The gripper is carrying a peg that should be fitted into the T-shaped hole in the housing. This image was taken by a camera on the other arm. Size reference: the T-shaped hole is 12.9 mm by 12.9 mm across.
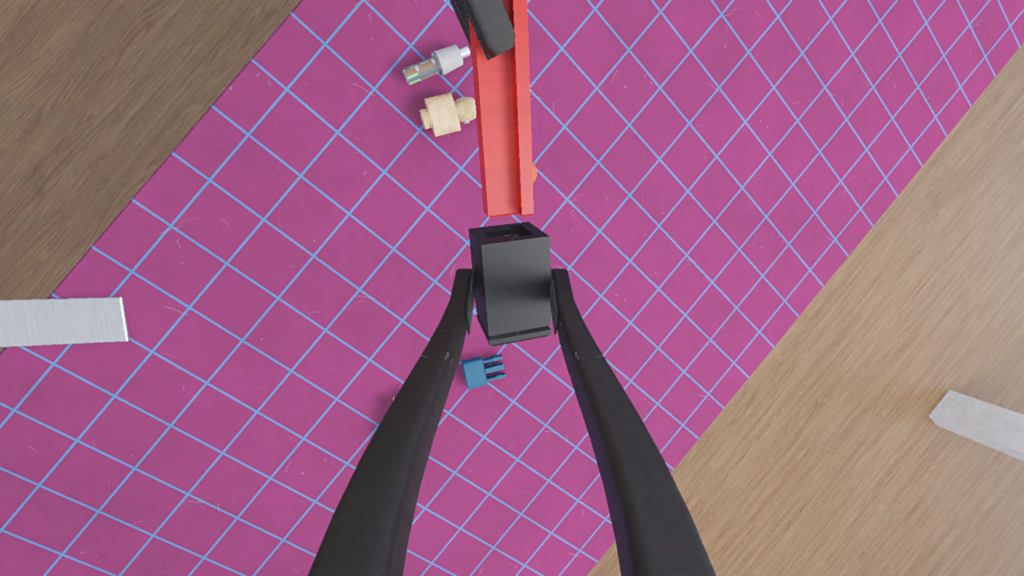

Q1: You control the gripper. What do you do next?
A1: Turn the peg 3° clockwise, as seen from its tail end. Then push it straight in.
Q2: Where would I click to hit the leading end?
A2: (506, 214)
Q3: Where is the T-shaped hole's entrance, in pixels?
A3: (506, 232)
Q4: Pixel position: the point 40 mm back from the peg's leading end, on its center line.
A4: (497, 57)
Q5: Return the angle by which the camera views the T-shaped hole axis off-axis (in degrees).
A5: 75°
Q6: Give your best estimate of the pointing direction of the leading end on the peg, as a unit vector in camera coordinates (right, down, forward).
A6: [0.05, 0.92, 0.39]
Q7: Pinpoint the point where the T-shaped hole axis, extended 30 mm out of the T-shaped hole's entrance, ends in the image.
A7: (500, 123)
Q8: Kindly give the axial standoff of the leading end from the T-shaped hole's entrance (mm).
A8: 5.4 mm
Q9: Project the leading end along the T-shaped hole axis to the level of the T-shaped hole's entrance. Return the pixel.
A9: (507, 232)
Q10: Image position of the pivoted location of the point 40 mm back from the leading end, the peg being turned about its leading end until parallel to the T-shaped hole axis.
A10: (497, 58)
